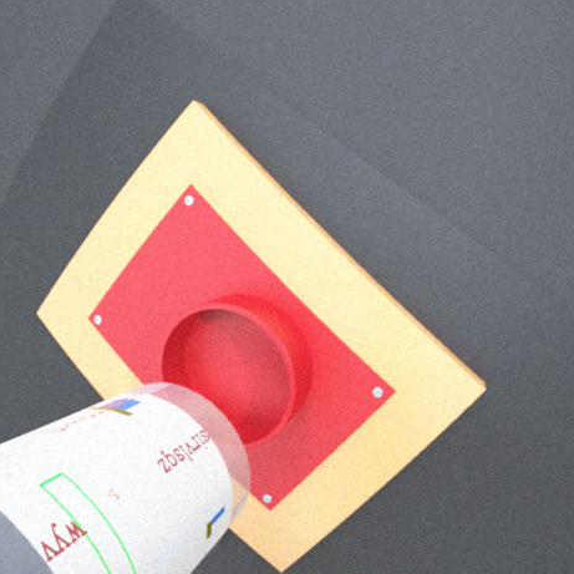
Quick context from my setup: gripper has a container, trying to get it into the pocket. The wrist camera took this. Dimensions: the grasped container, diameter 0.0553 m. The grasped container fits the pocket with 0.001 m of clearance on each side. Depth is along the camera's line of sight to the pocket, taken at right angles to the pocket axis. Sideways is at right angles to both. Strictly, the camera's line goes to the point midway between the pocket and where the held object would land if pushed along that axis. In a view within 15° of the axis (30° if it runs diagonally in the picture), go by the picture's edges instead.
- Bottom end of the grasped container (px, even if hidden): [177, 459]
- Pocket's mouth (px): [222, 379]
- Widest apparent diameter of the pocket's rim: 144 px
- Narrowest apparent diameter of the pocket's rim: 119 px
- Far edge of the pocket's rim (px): [177, 413]
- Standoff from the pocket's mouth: 43.3 mm
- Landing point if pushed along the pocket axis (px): [226, 418]
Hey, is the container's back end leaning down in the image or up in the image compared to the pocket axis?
Up
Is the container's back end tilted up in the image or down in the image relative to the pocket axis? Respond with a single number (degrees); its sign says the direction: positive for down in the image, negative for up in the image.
-2
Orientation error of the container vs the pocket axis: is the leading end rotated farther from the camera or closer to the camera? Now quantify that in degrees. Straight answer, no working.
Farther, 2°
